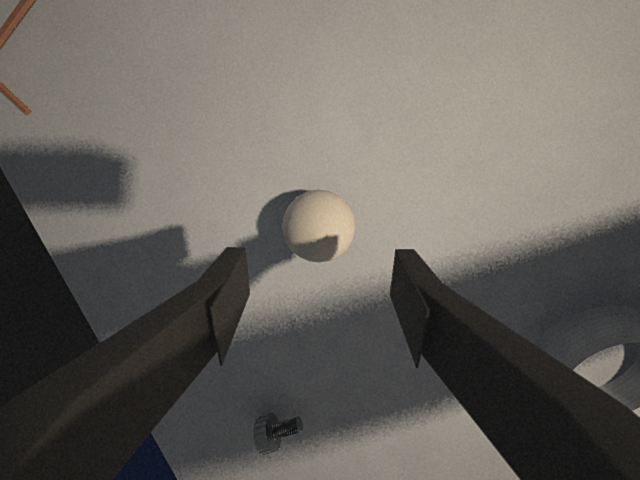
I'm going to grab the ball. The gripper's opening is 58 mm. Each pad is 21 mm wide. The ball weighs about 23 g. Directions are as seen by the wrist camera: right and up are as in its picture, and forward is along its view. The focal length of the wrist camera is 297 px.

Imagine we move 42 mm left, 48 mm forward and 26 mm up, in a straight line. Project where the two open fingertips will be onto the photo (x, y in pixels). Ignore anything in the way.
(193, 216) and (296, 217)

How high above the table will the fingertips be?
23 mm

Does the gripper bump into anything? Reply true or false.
true

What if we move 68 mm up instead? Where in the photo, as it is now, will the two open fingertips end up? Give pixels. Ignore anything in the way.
(248, 101) and (392, 103)

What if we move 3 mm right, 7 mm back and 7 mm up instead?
(251, 254) and (404, 256)

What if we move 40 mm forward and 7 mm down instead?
(266, 275) and (373, 276)

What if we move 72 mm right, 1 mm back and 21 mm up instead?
(427, 217) and (573, 219)
